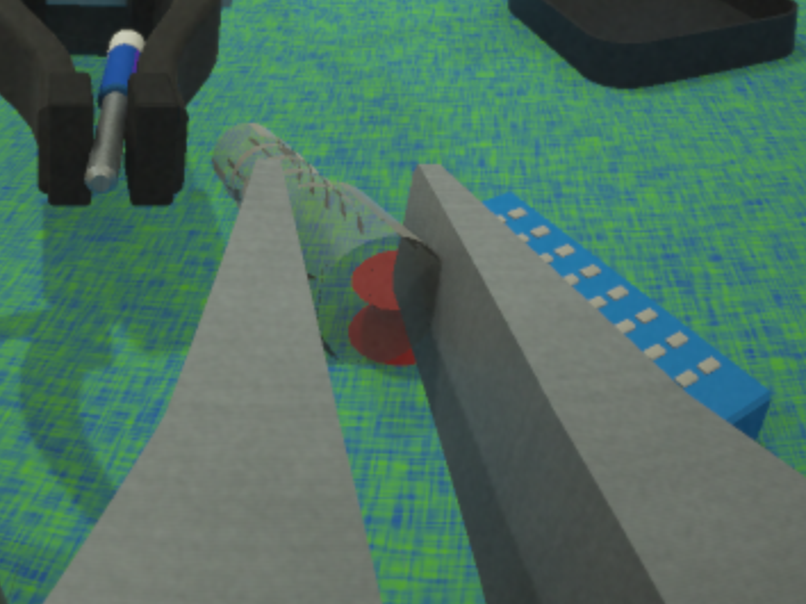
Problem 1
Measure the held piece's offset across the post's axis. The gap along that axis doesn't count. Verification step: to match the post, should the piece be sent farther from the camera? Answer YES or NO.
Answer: YES
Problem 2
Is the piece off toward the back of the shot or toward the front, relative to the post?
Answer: Toward the front
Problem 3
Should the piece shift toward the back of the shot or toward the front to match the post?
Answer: Toward the back
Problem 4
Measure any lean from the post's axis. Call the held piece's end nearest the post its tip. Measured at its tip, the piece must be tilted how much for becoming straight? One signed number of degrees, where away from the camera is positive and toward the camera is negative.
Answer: -9.8°
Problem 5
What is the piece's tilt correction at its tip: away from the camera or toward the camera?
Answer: The tip needs 9.8° toward the camera.
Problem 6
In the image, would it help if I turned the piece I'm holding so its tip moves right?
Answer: Yes
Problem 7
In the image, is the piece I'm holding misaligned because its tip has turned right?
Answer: No
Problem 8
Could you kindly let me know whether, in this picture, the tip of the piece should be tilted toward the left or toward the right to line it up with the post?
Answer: The tip should be tilted toward the right.
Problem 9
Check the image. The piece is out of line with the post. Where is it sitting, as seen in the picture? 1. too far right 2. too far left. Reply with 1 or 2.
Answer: 1
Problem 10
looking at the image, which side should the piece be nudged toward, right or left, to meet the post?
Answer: left
